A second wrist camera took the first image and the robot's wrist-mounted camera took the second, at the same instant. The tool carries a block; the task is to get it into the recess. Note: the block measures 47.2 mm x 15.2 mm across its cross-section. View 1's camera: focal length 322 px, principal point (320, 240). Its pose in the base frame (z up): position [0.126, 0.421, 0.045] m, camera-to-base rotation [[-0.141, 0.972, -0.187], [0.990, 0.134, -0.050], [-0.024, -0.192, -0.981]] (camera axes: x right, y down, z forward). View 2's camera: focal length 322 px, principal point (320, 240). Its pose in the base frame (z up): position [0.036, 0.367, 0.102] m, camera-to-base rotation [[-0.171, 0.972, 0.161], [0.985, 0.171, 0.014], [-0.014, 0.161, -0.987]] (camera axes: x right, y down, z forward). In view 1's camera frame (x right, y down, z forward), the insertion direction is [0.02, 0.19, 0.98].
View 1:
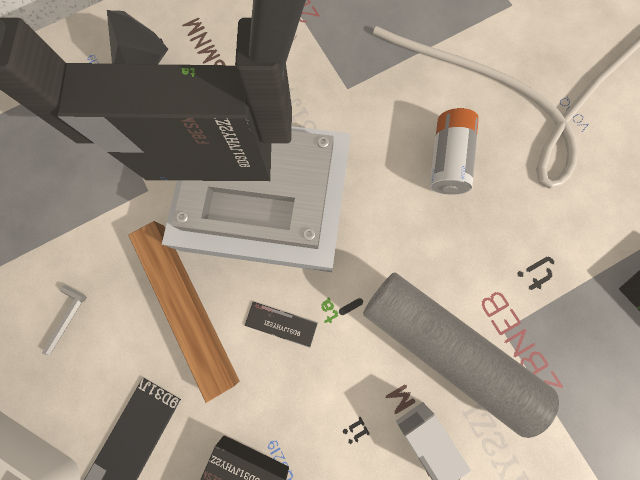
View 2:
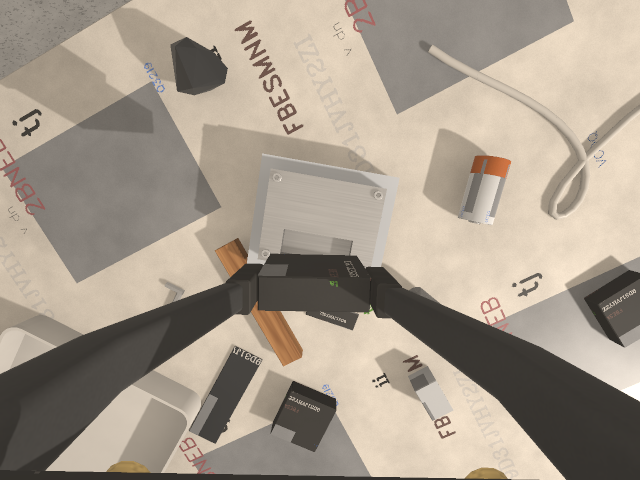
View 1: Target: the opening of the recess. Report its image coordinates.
(248, 207)
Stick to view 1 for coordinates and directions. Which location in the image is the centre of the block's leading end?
(210, 162)
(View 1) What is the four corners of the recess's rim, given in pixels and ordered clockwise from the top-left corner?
(208, 186), (295, 197), (289, 230), (201, 218)
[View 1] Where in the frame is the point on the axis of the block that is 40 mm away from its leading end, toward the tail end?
(163, 99)
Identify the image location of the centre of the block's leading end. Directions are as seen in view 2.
(313, 267)
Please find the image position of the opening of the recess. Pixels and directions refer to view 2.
(316, 247)
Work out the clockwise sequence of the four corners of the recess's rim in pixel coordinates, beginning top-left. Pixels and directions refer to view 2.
(283, 228), (353, 240), (348, 266), (279, 254)
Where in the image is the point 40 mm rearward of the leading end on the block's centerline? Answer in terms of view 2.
(314, 291)
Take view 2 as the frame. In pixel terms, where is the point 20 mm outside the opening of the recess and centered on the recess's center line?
(315, 253)
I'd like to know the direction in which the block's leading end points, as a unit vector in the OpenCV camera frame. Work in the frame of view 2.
[-0.03, -0.17, 0.99]
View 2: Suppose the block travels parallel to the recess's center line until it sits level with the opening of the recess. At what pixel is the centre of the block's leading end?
(316, 247)
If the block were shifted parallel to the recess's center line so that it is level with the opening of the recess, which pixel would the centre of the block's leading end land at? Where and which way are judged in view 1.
(247, 207)
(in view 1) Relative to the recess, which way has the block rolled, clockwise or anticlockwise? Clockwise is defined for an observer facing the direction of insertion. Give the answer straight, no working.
anticlockwise
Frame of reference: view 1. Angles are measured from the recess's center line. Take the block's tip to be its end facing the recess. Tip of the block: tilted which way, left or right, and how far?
3° to the left
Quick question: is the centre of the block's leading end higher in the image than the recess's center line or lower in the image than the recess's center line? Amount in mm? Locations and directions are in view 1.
0.0 mm
